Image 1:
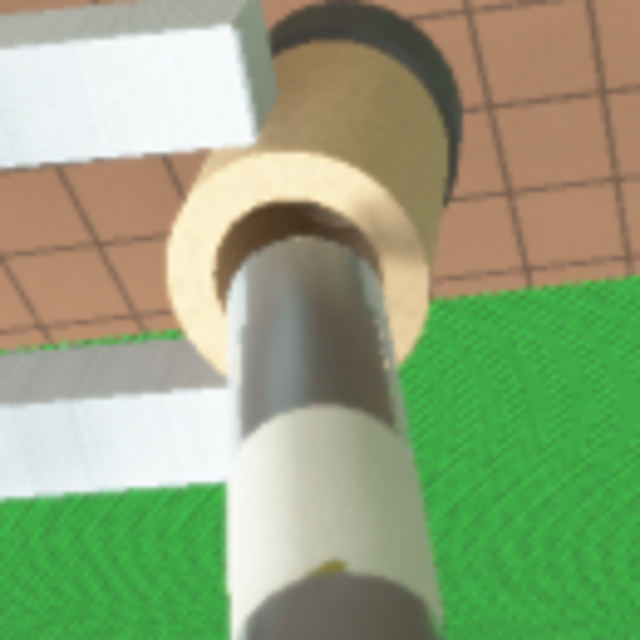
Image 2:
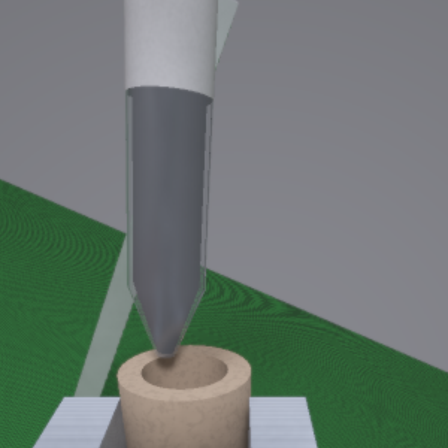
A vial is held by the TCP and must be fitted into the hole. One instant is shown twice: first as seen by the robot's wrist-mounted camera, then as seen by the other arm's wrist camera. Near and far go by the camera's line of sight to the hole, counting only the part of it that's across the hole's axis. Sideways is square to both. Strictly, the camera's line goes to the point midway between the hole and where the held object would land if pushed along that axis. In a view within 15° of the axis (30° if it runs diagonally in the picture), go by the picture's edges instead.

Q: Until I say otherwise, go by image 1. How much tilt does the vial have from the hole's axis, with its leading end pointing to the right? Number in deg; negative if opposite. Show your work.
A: Leading end at [301, 253]
50 mm back along its center line: [322, 463]
If it were straight, that would be at [240, 441]
The difference has a component of 84.5 px to the right
At about 10.35 px/mm, that's 84.5 / 10.35 = 8.2 mm
Its rear end leans asin(8.2 / 50) = 9° that way, so its leading end points to the left
Final answer: -9

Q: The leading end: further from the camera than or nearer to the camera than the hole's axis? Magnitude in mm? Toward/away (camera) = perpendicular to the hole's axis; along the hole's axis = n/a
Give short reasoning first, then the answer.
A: Image 1: leading end at [301, 253], hole at [298, 282]
Image 2: leading end at [165, 355], hole at [184, 370]
Let g be the gap along the axis, d the offset away from image 1's camera, and s the offset to the right in image 1
s ≈ -0.7 mm
In image 1 it looks -3.4 mm out along the axis: 0.39 g + 0.92 d = -3.4
In image 2 it looks 3.8 mm out along the axis: 0.91 g - 0.23 d + 0.34 s = 3.8
Solving: g = 3.2 mm, d = -5.0 mm
Final answer: nearer, 5.0 mm
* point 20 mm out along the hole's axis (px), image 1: [277, 348]
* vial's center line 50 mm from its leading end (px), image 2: [169, 124]
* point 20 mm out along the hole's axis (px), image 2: [180, 289]
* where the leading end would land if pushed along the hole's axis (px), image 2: [166, 367]
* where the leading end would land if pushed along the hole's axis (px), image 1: [304, 244]

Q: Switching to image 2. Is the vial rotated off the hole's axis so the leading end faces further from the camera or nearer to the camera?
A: nearer

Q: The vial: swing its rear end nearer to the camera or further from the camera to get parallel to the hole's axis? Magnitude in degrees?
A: nearer, 8°
